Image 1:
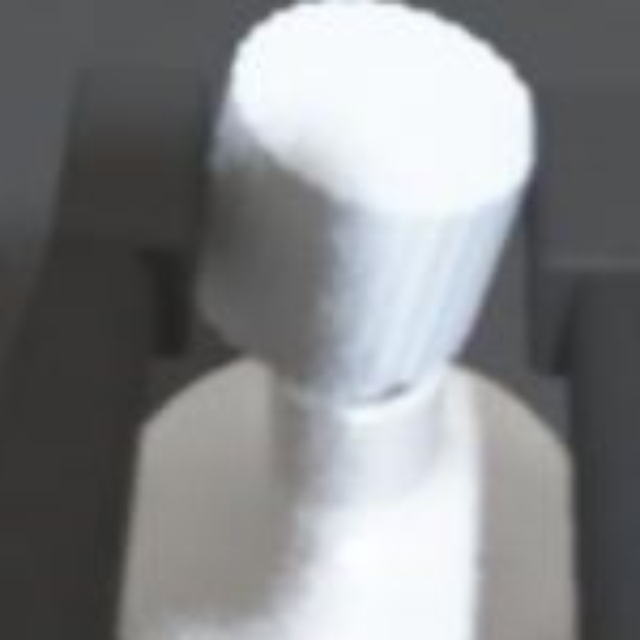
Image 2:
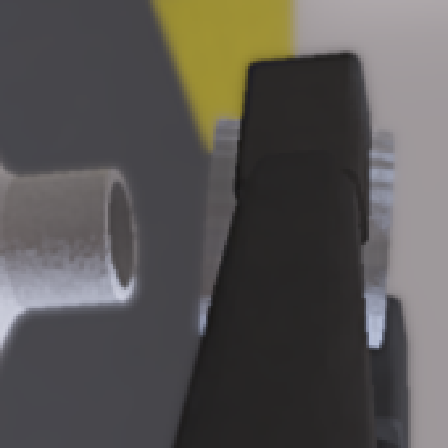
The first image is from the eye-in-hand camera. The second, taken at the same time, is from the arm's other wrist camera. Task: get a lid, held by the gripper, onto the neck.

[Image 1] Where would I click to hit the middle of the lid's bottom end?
[329, 278]

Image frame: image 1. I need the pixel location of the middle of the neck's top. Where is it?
[356, 349]

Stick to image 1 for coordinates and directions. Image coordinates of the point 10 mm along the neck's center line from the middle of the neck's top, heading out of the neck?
[361, 246]

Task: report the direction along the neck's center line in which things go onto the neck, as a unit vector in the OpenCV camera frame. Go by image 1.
[-0.01, 0.78, 0.63]

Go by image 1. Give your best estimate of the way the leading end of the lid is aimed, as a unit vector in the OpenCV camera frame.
[-0.22, 0.75, 0.62]

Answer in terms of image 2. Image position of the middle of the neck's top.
[121, 234]

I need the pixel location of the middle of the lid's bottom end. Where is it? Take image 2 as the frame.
[209, 225]

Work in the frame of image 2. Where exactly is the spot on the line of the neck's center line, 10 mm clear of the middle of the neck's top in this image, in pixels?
[226, 225]

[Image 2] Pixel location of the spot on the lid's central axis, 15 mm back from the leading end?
[373, 237]

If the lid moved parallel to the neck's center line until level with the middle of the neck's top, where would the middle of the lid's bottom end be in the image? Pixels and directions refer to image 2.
[114, 233]

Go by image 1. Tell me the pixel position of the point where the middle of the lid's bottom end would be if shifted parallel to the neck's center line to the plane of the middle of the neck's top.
[326, 370]

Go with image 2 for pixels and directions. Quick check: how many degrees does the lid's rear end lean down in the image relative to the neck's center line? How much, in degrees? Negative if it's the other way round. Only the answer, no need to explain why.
9

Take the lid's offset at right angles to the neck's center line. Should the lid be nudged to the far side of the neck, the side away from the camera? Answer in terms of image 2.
Yes

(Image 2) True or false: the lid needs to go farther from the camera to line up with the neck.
True

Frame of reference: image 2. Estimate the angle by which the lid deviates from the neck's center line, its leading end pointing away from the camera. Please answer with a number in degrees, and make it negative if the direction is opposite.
-8

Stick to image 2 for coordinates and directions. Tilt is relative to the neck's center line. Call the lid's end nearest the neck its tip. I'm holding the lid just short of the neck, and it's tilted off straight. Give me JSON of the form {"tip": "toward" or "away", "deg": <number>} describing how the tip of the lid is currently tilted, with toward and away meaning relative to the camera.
{"tip": "toward", "deg": 8}

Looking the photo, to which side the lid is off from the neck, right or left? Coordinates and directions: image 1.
Left

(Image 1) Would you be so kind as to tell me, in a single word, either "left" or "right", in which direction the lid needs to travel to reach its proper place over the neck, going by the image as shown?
right

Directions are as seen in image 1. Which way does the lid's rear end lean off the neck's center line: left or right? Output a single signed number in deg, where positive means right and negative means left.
12

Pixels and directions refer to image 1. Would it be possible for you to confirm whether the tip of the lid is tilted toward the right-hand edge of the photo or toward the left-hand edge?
It is tilted toward the left-hand edge.
